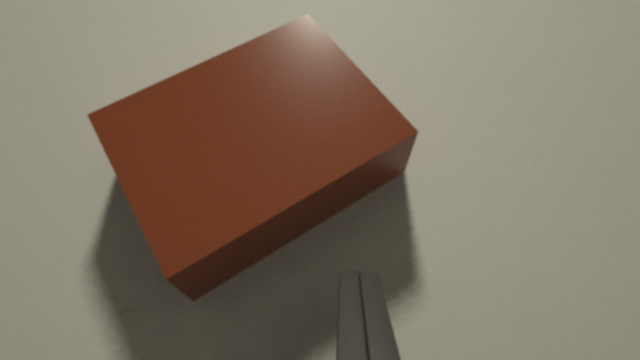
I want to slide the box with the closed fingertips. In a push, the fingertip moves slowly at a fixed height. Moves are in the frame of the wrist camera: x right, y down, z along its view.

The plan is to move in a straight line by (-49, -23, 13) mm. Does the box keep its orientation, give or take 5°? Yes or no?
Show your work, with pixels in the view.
The push goes from (358, 285) to (219, 211).
In the view, it goes mostly left.
The center of mass is at (255, 145).
The push's line passes below the center of mass.
Pushing left, below the center of mass, turns it clockwise.
Answer: No
